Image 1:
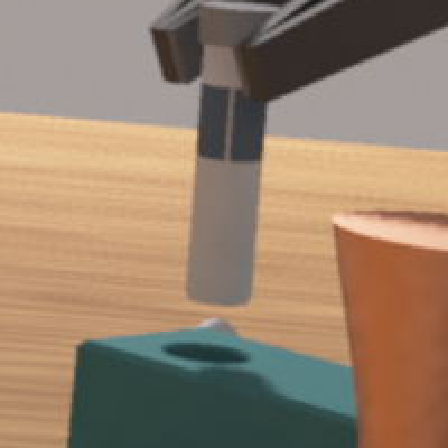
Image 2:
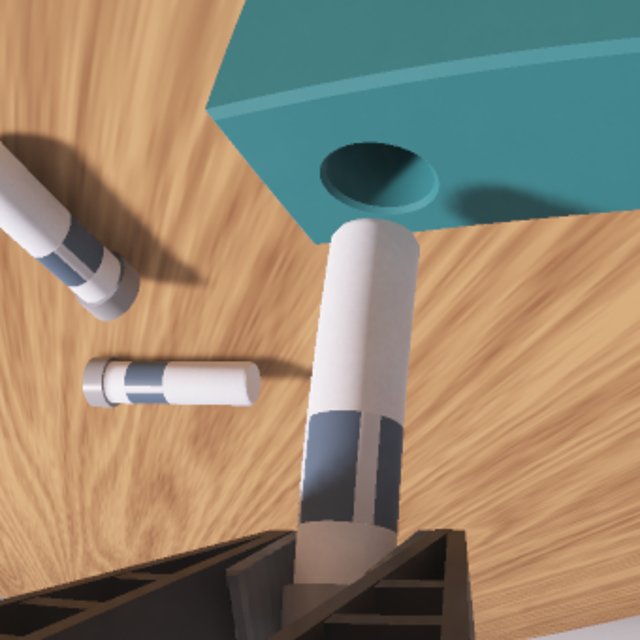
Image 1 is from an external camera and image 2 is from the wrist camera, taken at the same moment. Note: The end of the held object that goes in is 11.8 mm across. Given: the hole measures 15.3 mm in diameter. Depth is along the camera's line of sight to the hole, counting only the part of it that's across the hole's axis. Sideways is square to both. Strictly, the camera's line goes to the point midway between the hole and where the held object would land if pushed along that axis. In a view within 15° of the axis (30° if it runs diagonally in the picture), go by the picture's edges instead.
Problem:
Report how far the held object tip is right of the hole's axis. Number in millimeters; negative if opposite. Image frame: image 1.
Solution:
+1.0
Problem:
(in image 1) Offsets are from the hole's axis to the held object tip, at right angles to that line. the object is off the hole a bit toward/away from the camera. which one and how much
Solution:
toward, 0.8 mm
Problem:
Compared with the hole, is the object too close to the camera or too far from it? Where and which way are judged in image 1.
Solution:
Too close
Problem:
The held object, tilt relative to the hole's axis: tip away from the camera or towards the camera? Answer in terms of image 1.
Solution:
away
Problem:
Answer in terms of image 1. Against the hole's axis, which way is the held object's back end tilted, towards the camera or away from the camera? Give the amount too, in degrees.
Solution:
towards, 2.1°
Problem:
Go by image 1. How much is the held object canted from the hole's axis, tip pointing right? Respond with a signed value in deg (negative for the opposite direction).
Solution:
+1.2
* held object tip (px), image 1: [217, 299]
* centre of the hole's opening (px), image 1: [206, 353]
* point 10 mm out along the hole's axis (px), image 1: [212, 297]
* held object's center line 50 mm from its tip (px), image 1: [240, 18]
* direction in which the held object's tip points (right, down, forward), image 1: [-0.08, 0.99, 0.07]
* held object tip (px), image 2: [376, 239]
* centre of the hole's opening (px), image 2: [379, 180]
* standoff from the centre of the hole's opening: 9.8 mm
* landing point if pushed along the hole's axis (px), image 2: [387, 178]
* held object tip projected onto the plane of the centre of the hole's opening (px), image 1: [212, 354]
